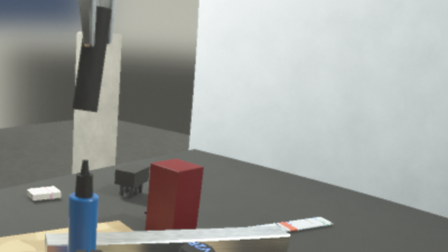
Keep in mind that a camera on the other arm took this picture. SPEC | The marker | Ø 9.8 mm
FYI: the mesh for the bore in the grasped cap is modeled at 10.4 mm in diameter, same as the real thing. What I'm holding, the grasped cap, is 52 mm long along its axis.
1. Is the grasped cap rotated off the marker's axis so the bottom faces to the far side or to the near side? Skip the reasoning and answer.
near side

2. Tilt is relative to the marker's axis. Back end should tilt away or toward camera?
toward

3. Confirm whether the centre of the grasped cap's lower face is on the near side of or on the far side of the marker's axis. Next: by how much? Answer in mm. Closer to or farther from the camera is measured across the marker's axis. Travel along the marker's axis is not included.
Hard to tell from this view: probably between 8.0 mm to the near side and 3.0 mm to the far side. A closer look or another angle would help.
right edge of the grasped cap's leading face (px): (97, 112)
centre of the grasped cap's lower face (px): (84, 110)
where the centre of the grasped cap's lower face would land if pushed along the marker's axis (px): (82, 161)
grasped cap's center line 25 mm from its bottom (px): (91, 61)
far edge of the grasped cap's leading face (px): (84, 110)
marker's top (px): (85, 160)
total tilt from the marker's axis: 10°
